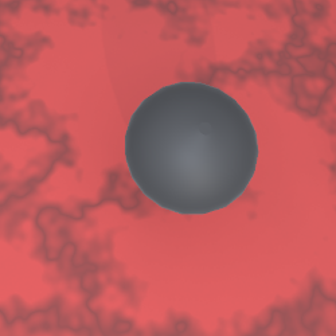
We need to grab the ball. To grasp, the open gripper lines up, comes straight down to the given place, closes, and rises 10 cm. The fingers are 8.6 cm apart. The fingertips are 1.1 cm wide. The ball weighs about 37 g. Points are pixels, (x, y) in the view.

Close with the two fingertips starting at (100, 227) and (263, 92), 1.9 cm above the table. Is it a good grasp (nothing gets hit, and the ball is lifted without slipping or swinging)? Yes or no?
Yes
